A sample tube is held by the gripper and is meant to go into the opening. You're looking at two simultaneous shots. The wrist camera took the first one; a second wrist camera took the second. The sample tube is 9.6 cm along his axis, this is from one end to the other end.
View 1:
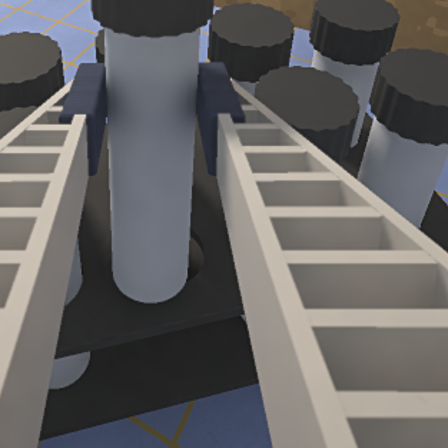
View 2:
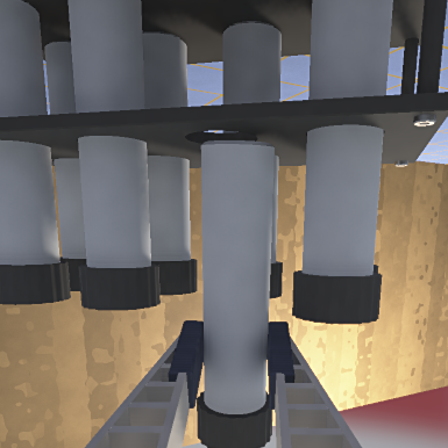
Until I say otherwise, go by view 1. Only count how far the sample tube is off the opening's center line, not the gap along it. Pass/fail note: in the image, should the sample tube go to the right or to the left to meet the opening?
To the right
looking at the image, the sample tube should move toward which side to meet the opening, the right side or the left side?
the right side
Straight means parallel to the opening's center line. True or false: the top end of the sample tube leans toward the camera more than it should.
False
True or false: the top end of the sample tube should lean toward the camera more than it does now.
True
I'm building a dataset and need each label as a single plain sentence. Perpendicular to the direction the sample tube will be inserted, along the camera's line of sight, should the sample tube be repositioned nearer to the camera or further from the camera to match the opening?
It should be repositioned further from the camera.
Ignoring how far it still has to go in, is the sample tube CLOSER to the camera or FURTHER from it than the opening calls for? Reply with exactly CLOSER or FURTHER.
CLOSER
